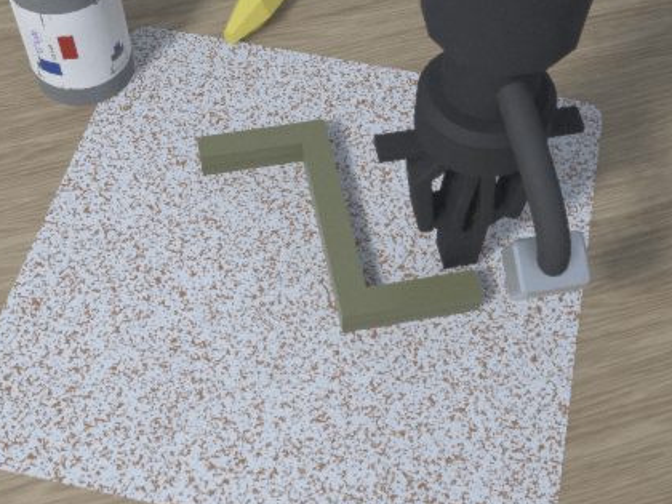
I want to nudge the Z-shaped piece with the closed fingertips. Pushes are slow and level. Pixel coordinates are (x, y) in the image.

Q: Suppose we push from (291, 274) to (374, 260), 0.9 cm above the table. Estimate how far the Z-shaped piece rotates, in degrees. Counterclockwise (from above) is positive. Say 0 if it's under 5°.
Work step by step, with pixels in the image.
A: In the image, it goes mostly right.
The center of mass is at (332, 220).
The push's line passes below the center of mass.
Pushing right, below the center of mass, turns it counterclockwise.
Answer: 21
